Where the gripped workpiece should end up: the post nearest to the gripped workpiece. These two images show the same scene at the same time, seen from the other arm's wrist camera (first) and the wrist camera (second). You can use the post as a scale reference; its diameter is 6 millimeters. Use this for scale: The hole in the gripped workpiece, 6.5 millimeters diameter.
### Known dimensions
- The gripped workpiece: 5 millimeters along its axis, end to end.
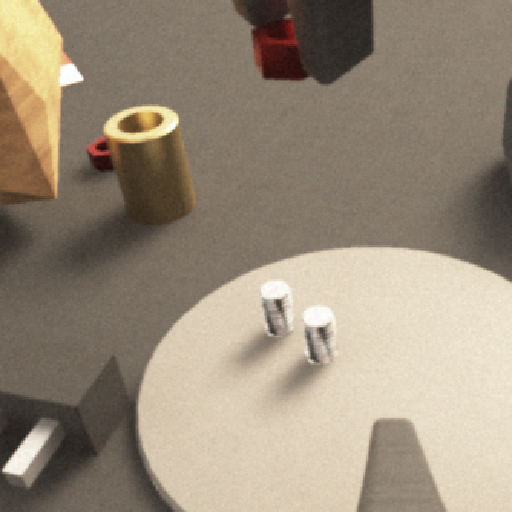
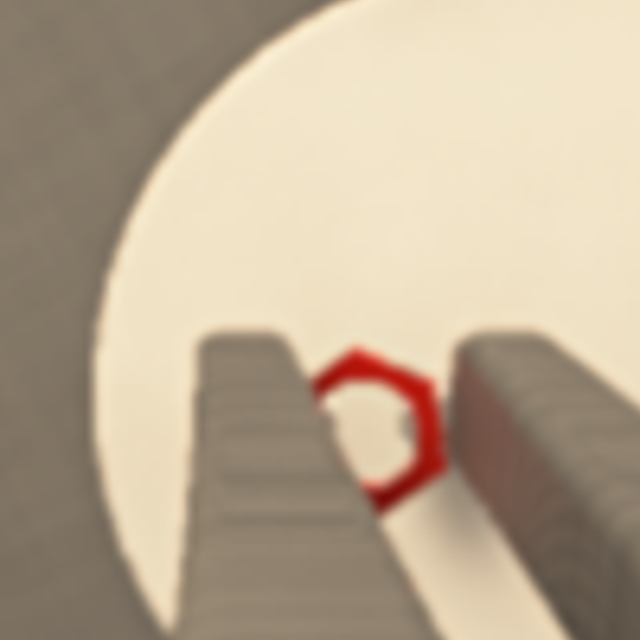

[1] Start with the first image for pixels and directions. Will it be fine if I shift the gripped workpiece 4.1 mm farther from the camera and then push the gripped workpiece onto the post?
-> No. That move goes the wrong way. Shift the gripped workpiece 4.1 mm closer to the camera. Then guide it straight on.

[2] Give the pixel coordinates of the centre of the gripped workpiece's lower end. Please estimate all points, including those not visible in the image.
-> [291, 67]

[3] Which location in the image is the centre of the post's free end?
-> [317, 315]

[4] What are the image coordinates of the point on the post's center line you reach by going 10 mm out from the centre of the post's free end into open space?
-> [313, 271]

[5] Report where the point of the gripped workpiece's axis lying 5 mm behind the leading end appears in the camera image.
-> [288, 31]

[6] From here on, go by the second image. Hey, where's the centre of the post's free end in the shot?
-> [432, 423]

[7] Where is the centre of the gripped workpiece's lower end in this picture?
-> [367, 430]

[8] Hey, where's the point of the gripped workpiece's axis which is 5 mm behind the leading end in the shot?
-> [363, 434]

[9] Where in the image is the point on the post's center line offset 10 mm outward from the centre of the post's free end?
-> [430, 430]

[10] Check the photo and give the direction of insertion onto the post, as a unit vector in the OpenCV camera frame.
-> [0.25, 0.03, 0.97]

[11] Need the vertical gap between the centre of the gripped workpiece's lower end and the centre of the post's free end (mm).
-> 43.6

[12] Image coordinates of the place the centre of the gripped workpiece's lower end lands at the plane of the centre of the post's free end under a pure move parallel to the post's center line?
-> [391, 397]

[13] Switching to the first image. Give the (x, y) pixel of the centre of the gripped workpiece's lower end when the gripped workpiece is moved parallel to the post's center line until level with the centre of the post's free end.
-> [315, 301]

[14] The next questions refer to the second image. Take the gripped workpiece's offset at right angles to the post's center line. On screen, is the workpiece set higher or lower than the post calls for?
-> higher

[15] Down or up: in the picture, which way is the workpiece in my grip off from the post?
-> up
